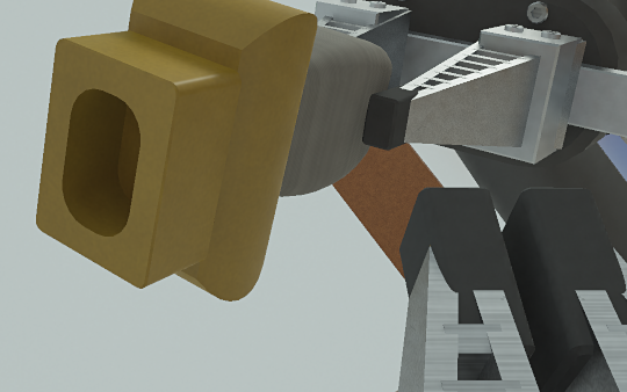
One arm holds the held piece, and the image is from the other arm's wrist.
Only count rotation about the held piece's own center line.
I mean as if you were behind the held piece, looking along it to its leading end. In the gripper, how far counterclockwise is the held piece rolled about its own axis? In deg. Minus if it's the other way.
6.0
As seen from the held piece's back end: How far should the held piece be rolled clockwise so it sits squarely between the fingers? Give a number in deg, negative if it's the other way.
6.0
